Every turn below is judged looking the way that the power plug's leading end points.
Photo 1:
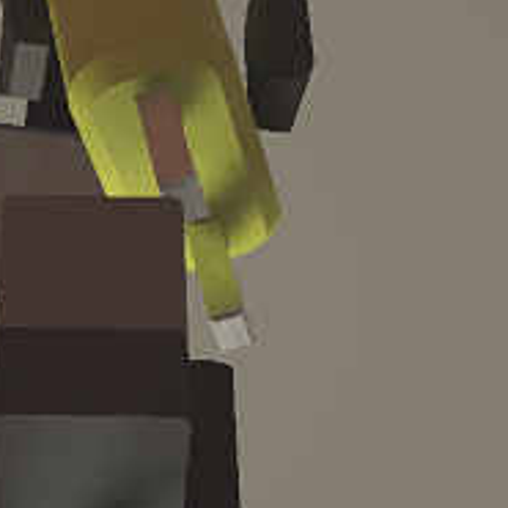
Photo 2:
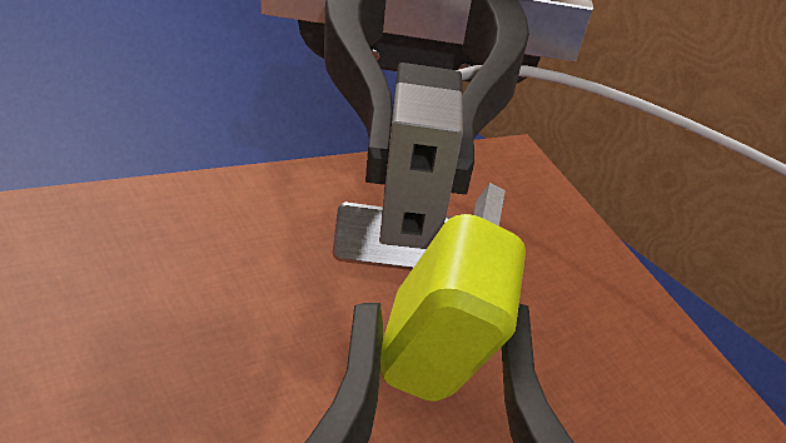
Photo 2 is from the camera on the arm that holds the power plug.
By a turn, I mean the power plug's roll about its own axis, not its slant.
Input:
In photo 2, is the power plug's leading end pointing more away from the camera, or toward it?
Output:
away

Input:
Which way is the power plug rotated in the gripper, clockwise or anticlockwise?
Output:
clockwise
